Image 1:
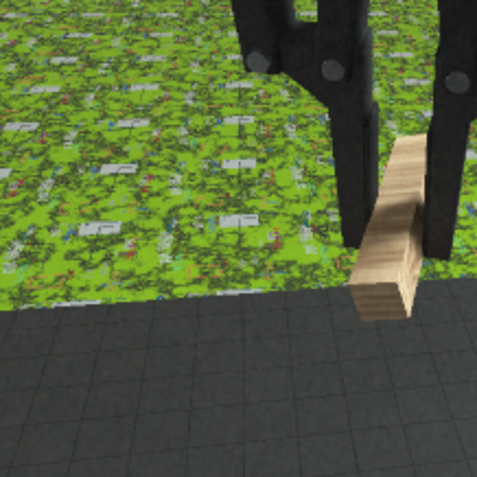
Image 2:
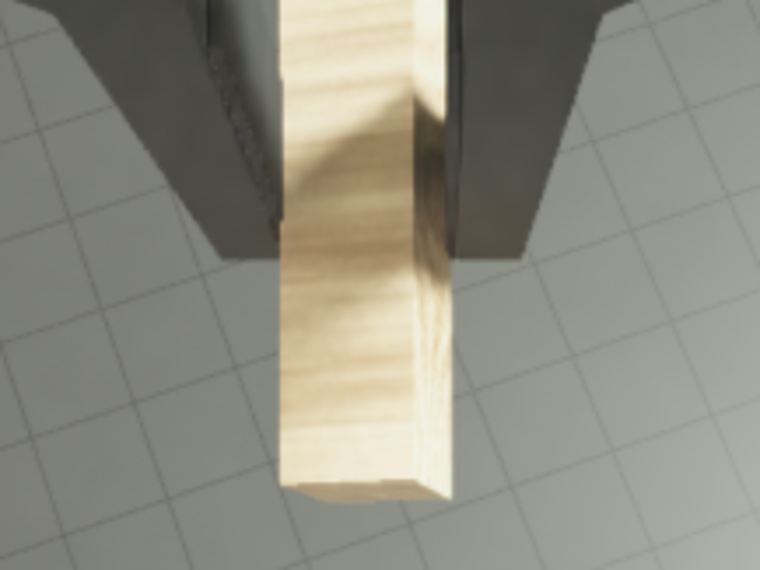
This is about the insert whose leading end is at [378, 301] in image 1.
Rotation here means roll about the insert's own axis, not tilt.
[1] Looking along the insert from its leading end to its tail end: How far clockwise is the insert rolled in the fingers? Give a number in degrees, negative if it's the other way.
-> -15
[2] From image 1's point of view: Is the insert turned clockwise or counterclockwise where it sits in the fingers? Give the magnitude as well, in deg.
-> 15° counterclockwise
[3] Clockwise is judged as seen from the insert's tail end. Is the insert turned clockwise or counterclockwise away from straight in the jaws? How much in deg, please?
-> 15° clockwise
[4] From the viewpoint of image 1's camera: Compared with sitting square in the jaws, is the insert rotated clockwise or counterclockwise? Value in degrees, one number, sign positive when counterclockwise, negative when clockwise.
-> 15
